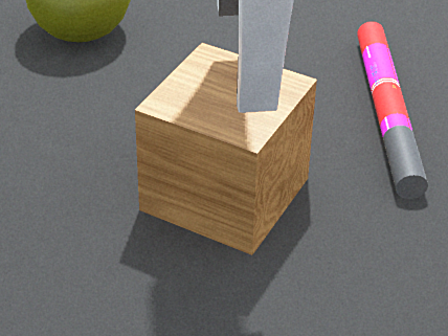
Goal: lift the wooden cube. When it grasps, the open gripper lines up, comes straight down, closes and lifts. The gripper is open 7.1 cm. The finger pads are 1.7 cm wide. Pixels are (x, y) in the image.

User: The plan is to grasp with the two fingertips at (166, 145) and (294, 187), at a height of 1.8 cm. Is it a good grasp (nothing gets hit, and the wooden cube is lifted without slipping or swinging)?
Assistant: Yes
